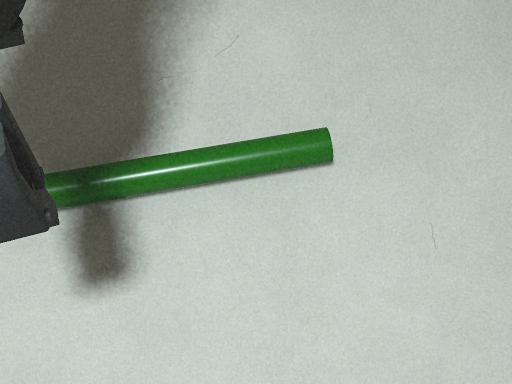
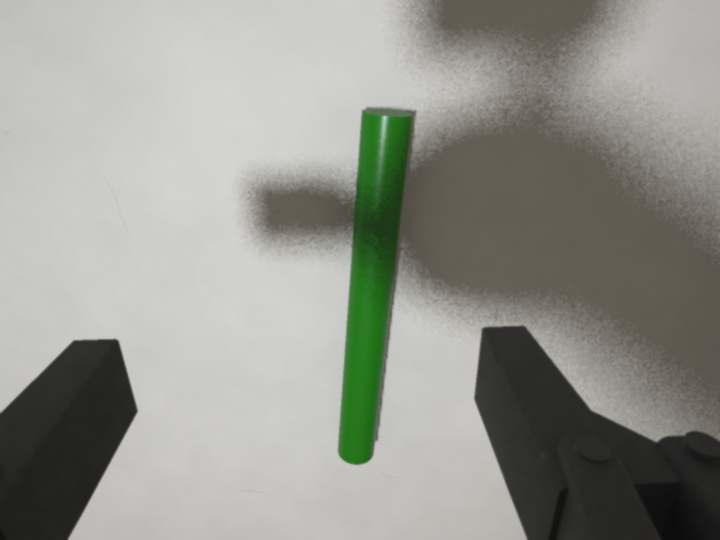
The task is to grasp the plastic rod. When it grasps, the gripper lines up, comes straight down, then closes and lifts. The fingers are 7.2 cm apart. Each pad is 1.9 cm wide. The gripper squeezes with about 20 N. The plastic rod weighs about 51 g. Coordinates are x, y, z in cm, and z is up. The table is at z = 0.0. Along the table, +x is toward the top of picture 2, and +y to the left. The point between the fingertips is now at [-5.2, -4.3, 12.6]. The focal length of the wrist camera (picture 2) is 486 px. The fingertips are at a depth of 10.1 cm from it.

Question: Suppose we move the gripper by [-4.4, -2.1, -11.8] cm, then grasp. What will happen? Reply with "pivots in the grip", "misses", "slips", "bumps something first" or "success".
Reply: success
